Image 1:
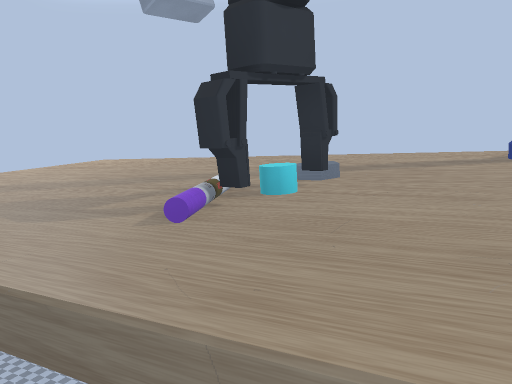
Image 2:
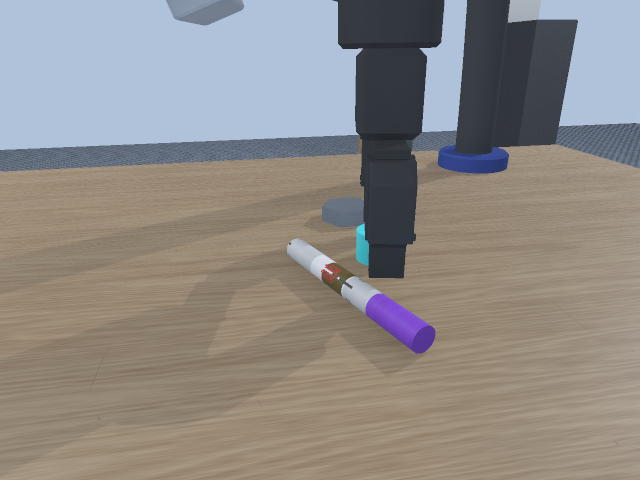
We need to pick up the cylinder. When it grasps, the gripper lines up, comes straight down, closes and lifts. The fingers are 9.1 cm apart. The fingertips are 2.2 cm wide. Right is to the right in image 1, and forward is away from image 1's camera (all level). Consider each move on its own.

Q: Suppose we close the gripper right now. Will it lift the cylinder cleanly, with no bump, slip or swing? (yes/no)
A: yes

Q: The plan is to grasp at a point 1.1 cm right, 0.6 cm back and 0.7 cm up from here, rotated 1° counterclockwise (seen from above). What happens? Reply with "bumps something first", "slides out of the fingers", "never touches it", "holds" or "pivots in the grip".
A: holds

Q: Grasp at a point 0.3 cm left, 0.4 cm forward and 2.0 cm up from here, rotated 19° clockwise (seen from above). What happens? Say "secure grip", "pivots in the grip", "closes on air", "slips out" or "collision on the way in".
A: closes on air

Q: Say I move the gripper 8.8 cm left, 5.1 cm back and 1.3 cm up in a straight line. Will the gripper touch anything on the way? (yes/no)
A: yes

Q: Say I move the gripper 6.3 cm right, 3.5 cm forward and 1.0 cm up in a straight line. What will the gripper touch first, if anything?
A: The cylinder

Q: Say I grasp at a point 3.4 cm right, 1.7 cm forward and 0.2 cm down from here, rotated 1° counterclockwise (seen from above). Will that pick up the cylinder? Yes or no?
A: No

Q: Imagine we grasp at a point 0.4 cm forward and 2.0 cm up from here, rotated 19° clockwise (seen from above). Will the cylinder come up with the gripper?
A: No.

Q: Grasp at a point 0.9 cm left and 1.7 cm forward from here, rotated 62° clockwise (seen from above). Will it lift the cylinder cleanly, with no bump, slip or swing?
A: No

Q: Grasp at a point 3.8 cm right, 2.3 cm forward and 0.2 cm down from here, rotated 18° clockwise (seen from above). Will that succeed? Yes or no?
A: No
